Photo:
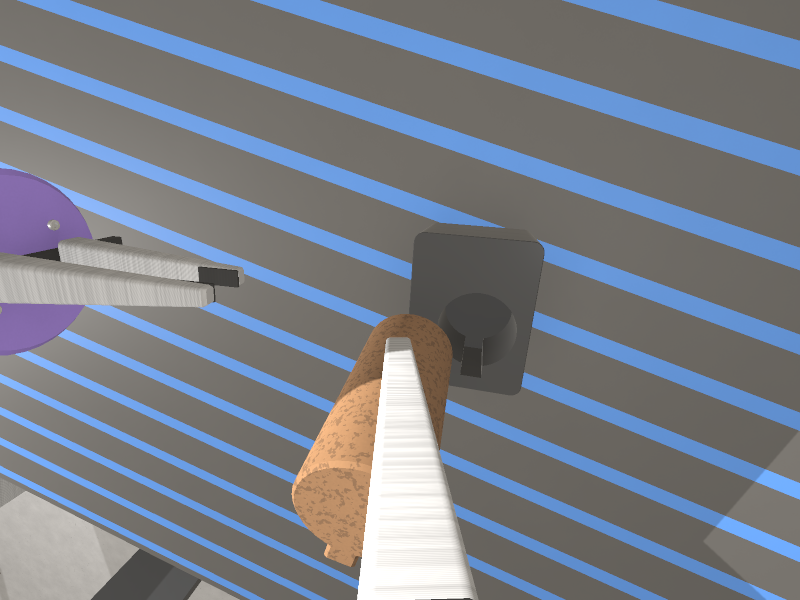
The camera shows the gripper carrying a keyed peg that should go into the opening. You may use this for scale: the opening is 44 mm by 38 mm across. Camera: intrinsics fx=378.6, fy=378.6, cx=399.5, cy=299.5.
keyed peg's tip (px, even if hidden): (410, 350)
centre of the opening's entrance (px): (476, 330)
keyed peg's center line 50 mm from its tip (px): (383, 434)
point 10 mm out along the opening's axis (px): (475, 338)
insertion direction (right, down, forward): [0.22, -0.28, 0.93]
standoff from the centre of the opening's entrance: 25.7 mm
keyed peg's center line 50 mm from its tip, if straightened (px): (379, 414)
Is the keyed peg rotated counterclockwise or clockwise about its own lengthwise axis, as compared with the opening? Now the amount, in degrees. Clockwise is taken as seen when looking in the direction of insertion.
clockwise, 15 degrees
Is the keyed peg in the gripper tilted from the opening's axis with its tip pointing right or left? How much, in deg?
left, 3 degrees
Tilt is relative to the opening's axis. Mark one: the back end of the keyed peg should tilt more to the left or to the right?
left
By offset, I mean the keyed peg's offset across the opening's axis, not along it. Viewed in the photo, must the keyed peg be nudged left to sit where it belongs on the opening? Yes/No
No
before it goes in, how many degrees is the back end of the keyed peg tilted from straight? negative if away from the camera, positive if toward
-9°
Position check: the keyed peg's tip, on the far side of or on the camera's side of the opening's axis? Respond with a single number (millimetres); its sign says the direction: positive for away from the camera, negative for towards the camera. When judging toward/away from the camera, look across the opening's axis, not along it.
7.8
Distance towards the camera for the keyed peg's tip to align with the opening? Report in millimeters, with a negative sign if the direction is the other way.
7.8
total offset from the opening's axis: 27.8 mm
